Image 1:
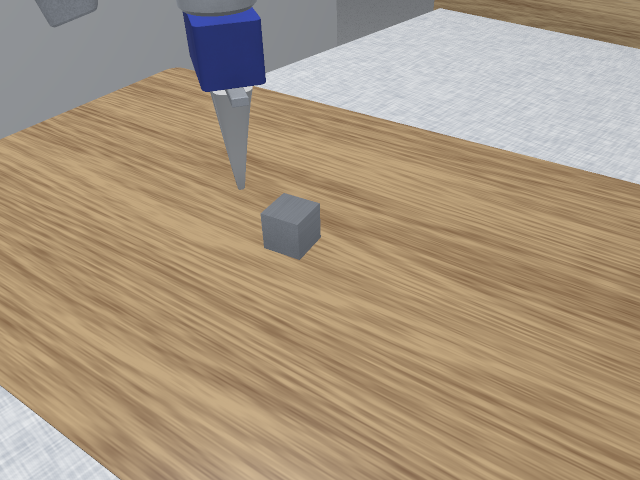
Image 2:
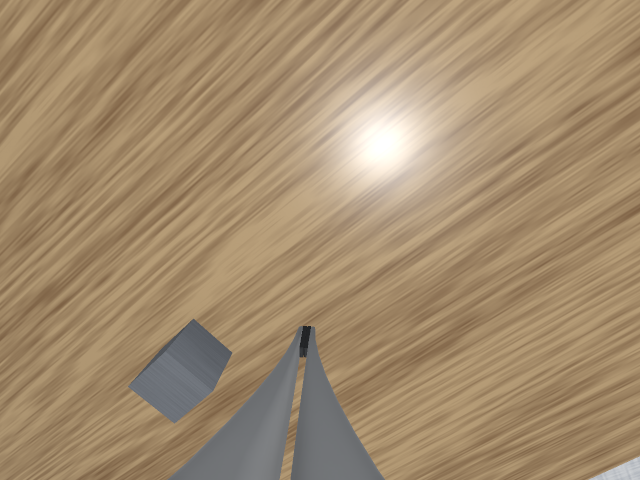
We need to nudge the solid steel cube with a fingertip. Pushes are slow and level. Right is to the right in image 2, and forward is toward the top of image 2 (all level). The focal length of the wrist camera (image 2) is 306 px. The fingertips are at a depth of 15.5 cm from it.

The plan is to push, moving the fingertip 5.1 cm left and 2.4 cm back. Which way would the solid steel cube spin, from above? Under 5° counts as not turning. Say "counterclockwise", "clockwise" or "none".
clockwise
